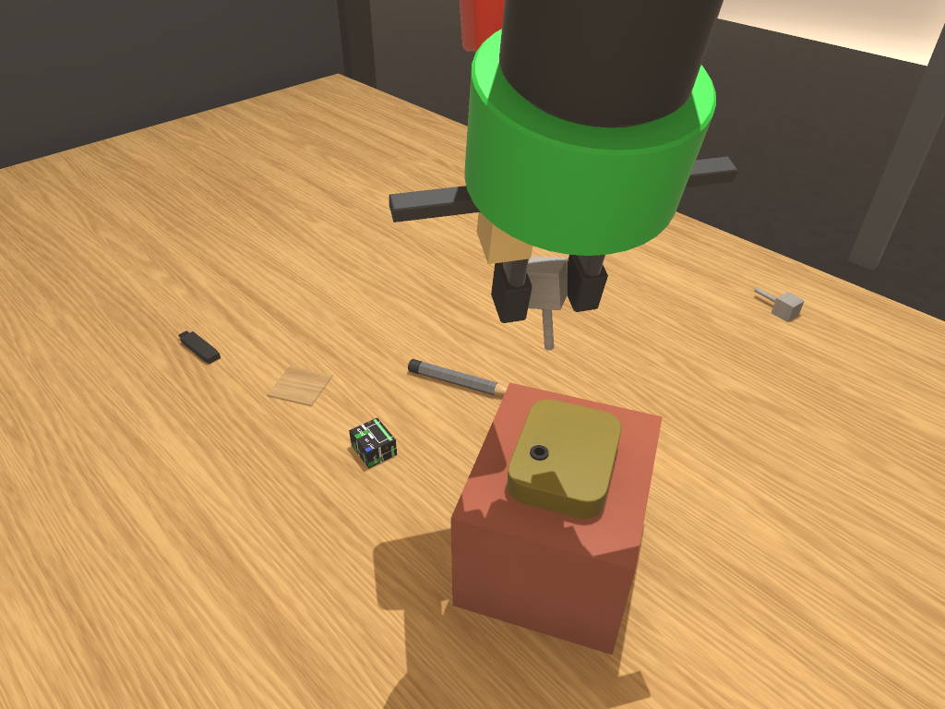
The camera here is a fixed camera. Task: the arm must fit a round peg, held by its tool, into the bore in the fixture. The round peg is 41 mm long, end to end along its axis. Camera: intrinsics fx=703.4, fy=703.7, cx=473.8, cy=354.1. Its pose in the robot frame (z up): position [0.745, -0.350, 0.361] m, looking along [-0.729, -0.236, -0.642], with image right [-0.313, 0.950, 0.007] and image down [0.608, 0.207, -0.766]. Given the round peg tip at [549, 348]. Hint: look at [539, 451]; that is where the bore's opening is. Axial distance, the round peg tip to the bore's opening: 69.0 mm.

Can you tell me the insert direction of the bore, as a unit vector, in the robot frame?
[0.00, 0.00, -1.00]
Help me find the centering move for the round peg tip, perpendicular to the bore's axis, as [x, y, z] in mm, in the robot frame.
[-1.7, -0.2, 0.0]
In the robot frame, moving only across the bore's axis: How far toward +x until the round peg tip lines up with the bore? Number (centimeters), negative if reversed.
-0.17
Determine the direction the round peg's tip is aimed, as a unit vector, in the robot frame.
[0.09, 0.15, -0.98]
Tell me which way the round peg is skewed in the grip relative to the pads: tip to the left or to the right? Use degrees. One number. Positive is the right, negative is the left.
4.6
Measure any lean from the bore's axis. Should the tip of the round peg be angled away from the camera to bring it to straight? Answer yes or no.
yes
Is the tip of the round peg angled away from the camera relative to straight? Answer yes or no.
no
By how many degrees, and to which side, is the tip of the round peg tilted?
7.7° to the right
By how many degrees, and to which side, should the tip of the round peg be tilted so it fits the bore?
7.7° to the left
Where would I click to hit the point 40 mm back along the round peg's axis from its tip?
[544, 266]
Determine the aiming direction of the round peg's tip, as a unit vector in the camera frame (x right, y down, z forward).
[0.11, 0.84, 0.53]
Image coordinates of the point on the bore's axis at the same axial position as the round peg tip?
[549, 346]
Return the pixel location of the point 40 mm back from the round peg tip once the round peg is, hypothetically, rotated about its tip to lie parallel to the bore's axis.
[556, 272]
